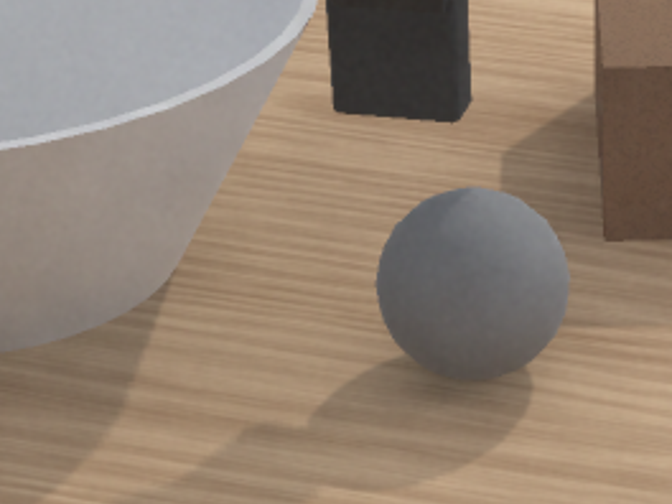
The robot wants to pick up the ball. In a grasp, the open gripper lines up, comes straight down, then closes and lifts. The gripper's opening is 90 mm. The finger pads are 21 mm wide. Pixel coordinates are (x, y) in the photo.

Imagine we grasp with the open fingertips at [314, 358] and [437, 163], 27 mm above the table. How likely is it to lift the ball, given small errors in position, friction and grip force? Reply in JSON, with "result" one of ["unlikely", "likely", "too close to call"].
{"result": "too close to call"}
